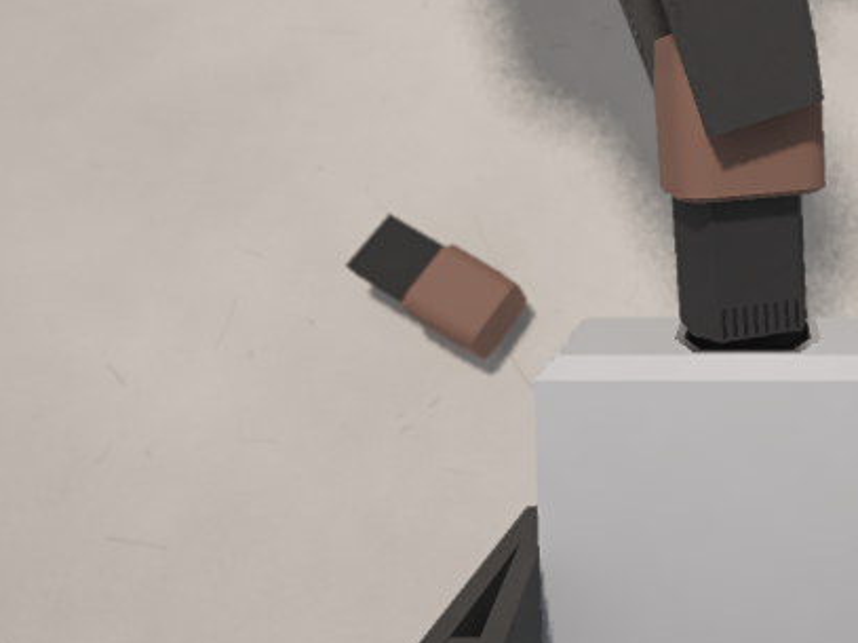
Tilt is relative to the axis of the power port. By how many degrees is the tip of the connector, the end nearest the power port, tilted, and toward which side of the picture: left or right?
3° to the right
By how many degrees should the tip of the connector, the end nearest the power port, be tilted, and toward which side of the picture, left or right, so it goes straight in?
3° to the left
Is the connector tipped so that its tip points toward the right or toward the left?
Its tip points toward the right.
